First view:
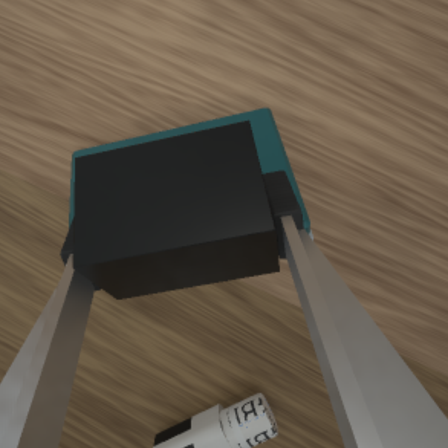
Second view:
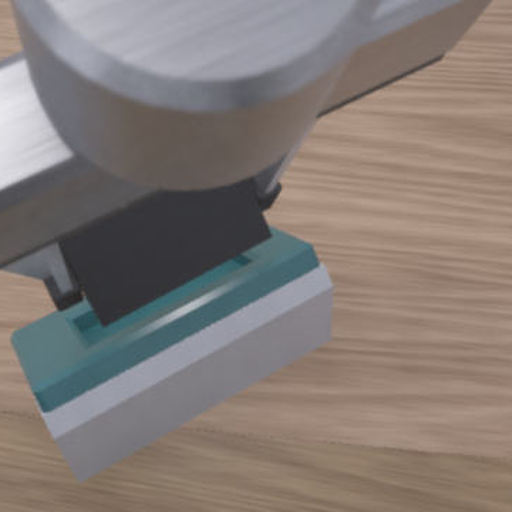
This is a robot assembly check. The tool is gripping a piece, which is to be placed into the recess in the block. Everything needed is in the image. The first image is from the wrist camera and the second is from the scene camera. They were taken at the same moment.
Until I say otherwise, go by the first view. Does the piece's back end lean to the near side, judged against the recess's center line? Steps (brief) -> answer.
Leading end at (190, 236)
30 mm back along its center line: (172, 203)
If it were straight, that would be at (173, 193)
The difference has a component of 8.4 px to the near side
At about 2.58 px/mm, that's 8.4 / 2.58 = 3.3 mm
Its back end leans asin(3.3 / 30) = 6° that way, so its leading end points to the far side
Answer: Yes
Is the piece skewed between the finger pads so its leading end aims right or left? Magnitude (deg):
2° right
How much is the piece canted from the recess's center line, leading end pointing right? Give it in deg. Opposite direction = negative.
3
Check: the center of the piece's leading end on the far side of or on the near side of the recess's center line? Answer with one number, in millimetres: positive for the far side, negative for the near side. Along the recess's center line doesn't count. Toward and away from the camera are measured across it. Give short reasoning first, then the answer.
The first view: leading end at (190, 236), recess at (181, 184)
The second view: leading end at (173, 263), recess at (159, 287)
Let g be the gap along the axis, d the offset away from the first view's camera, and s the offset to the right in the first view
s ≈ -3.7 mm
In the first view it looks -19.3 mm out along the axis: 0.59 g + 0.81 d + 0.01 s = -19.3
In the second view it looks 5.2 mm out along the axis: 0.96 g + 0.28 d + 0.09 s = 5.2
Solving: g = 16.1 mm, d = -35.5 mm
Answer: -35.5
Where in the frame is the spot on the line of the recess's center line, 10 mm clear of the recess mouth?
(176, 172)
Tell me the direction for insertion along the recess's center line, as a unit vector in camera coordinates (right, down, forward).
[0.19, 0.61, 0.77]
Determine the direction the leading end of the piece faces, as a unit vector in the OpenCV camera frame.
[0.21, 0.51, 0.83]
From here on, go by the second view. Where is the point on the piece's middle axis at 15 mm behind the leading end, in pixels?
(155, 223)
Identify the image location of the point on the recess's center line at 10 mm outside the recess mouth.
(148, 262)
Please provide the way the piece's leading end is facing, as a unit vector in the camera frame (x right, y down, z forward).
[0.34, 0.87, 0.37]
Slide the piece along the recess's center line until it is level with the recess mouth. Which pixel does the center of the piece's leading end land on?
(193, 306)
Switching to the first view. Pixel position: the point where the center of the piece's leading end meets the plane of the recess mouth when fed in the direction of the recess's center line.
(198, 255)
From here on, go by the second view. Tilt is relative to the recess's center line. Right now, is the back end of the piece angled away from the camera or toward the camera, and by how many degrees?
Toward the camera, 7 degrees
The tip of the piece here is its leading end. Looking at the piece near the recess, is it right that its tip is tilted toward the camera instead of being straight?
No
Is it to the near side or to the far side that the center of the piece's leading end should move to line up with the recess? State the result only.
Far side
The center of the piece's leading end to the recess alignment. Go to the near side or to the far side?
Far side
